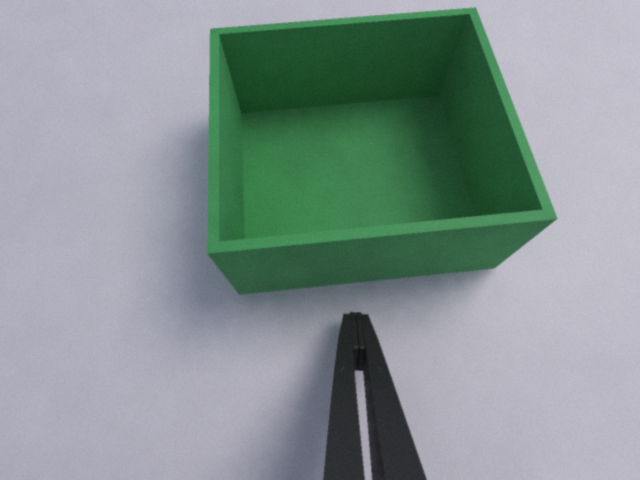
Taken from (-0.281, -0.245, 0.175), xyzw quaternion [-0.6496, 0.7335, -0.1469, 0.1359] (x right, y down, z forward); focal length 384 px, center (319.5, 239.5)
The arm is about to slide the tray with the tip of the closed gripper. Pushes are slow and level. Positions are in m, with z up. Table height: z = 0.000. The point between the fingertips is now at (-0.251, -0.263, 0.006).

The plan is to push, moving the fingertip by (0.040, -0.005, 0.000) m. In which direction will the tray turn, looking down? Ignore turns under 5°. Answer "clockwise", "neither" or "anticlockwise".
neither

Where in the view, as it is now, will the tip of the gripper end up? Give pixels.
(353, 238)

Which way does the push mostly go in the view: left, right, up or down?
up
